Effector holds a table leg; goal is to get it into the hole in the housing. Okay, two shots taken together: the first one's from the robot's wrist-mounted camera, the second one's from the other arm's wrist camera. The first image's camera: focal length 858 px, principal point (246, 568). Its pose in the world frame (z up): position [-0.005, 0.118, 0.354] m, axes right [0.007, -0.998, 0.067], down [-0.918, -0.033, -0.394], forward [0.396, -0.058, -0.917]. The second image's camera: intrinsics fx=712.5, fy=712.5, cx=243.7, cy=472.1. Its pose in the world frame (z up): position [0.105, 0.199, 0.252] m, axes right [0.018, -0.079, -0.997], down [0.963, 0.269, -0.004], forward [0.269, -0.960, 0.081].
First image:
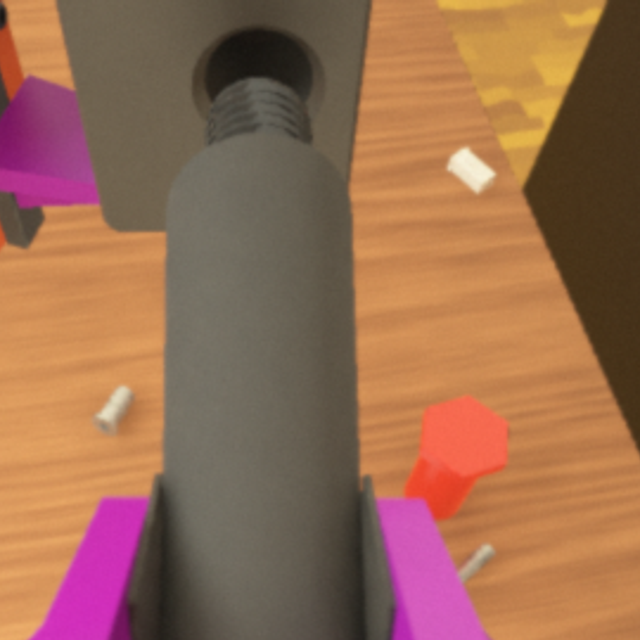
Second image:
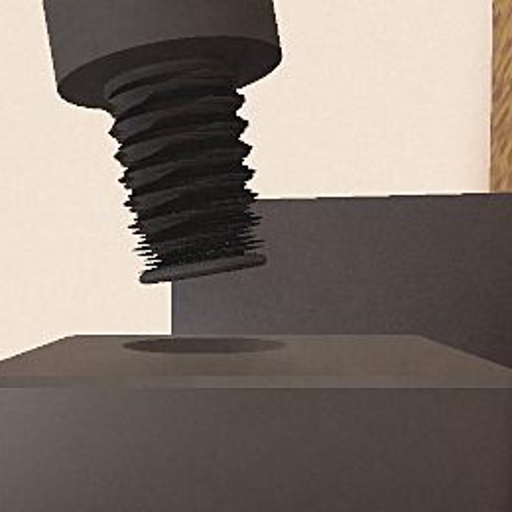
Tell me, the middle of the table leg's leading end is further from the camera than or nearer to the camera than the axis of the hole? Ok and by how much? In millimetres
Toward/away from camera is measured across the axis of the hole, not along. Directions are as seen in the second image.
0 mm
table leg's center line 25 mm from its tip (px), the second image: (164, 41)
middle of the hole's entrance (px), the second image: (205, 344)
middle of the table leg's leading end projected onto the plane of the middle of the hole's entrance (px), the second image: (205, 344)
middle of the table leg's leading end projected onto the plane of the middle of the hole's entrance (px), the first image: (258, 89)
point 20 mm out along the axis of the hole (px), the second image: (203, 168)
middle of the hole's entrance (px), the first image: (258, 89)
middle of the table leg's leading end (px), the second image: (204, 275)
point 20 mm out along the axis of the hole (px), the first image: (258, 189)
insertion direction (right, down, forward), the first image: [0.01, -0.93, 0.38]
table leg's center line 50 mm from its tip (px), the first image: (260, 378)
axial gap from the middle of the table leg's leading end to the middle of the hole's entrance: 8 mm
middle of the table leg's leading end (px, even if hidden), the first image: (258, 128)
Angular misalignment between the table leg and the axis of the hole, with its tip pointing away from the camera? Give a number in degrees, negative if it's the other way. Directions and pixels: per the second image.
-1
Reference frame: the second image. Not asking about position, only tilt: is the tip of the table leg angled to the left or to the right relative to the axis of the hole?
right
